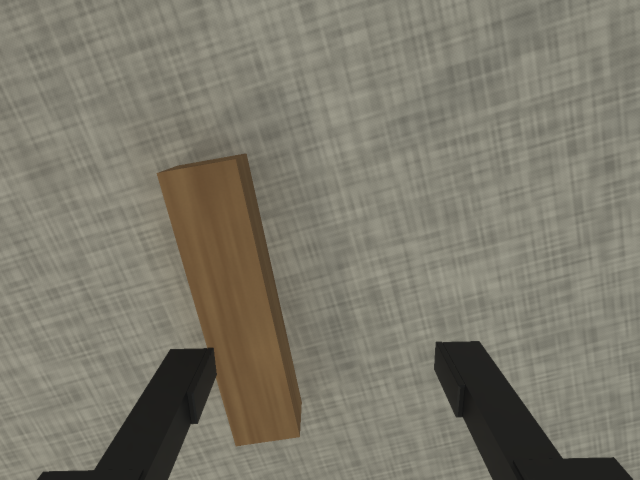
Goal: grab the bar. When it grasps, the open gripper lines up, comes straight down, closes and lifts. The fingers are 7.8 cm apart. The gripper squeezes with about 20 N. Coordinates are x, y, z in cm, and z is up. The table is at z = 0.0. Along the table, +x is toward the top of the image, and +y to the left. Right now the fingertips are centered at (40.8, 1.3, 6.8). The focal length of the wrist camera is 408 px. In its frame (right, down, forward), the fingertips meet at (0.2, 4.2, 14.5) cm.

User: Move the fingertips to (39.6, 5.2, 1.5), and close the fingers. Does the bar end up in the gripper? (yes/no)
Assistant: yes

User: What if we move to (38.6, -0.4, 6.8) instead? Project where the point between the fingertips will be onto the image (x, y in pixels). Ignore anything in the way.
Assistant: (370, 408)

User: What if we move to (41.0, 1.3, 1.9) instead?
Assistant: (323, 293)

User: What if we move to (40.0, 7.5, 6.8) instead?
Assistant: (152, 377)

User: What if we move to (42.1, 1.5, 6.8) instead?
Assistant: (320, 324)
